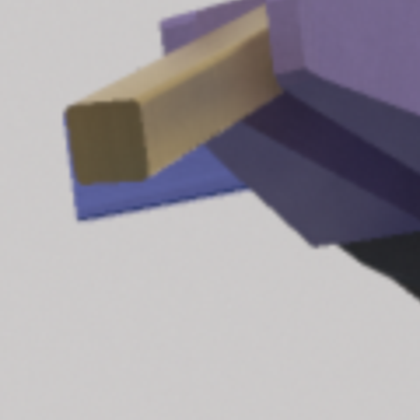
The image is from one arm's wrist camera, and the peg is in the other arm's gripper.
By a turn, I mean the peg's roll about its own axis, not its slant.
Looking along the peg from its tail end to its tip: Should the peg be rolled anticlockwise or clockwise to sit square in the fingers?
Clockwise
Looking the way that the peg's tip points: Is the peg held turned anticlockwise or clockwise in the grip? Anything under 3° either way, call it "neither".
Anticlockwise
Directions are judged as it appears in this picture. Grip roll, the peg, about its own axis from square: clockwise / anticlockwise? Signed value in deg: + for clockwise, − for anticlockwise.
7
